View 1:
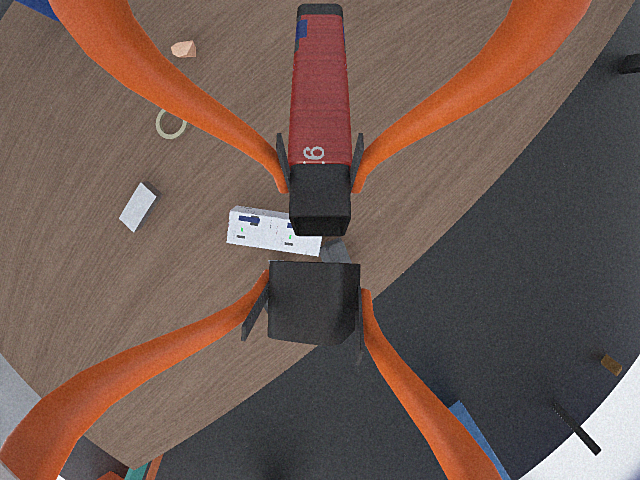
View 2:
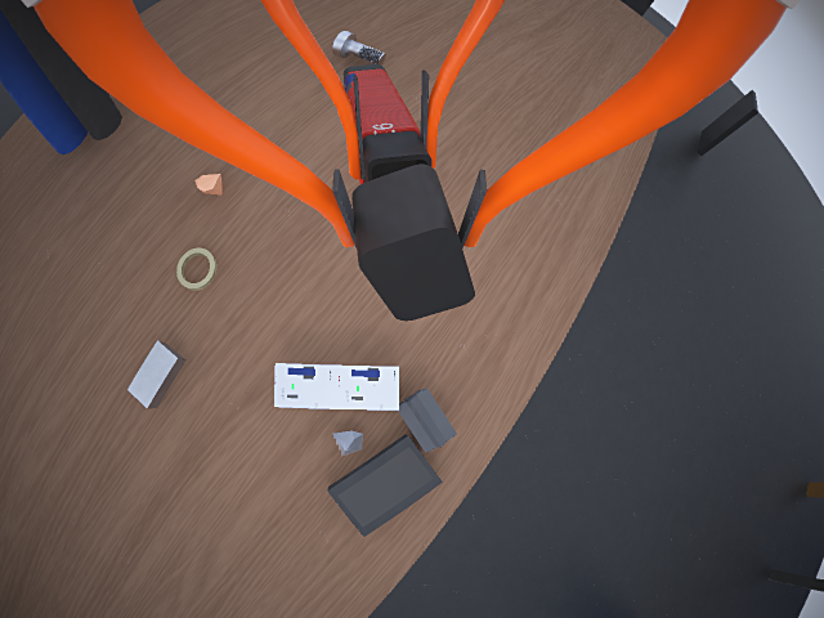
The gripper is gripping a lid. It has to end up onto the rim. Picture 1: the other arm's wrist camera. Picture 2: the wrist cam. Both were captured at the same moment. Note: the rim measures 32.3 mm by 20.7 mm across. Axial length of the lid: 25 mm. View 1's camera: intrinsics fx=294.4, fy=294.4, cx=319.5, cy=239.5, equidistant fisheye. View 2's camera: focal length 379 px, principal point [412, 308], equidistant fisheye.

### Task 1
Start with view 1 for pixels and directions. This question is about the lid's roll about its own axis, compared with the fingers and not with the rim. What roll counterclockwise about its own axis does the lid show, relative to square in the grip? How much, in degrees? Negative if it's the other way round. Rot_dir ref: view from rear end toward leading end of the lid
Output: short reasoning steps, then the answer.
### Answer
Across its leading end, its midline runs from [287, 261] to [353, 263]
Square in the fingers, that would run from [284, 261] to [354, 263]
So it's rolled about 17° counterclockwise
Answer: 17

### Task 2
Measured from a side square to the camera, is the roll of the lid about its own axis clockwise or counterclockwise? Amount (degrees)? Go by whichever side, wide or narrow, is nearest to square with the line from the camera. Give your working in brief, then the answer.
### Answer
Across its leading end, its midline runs from [287, 261] to [353, 263]
Square to the camera, that would run from [284, 261] to [354, 263]
So it's rolled about 18° counterclockwise
Answer: Counterclockwise, 18°

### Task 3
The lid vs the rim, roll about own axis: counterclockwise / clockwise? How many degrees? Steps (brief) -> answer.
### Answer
Across its leading end, its midline runs from [287, 261] to [353, 263]
Matched to the rim, that would run from [284, 261] to [354, 263]
So it's rolled about 18° counterclockwise
Answer: Counterclockwise, 18°

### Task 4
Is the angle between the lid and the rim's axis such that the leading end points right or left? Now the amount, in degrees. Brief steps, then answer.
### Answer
Leading end at [319, 262]
20 mm back along its center line: [317, 317]
If it were straight, that would be at [319, 318]
The difference has a component of 1.8 px left
At about 2.81 px/mm, that's 1.8 / 2.81 = 0.6 mm
Its rear end leans asin(0.6 / 20) = 2° that way, so its leading end points right
Answer: Right, 2°

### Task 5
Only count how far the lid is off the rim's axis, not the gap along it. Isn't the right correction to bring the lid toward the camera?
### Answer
No

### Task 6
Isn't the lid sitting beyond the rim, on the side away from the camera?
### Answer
No

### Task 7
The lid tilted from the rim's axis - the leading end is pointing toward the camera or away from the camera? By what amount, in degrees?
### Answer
Toward, 7°

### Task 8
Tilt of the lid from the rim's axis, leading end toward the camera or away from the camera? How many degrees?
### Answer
Toward, 7°
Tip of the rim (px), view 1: [319, 227]
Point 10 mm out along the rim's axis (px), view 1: [319, 253]
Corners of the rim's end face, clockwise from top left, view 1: [287, 215], [352, 215], [344, 236], [295, 236]
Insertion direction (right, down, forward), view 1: [0.00, -0.98, 0.20]
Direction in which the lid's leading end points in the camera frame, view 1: [0.03, -1.00, 0.08]
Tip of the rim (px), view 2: [400, 198]
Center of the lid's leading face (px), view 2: [407, 216]
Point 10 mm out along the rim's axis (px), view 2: [406, 215]
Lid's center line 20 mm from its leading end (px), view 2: [419, 267]
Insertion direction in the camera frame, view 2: [-0.20, -0.77, 0.61]
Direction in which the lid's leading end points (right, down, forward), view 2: [-0.17, -0.84, 0.52]
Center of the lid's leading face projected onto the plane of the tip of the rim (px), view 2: [399, 193]
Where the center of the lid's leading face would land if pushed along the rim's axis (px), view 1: [319, 226]

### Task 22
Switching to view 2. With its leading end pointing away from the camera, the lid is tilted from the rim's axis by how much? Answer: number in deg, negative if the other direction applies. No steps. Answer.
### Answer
-6

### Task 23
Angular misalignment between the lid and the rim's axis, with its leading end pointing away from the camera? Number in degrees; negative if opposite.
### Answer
-6
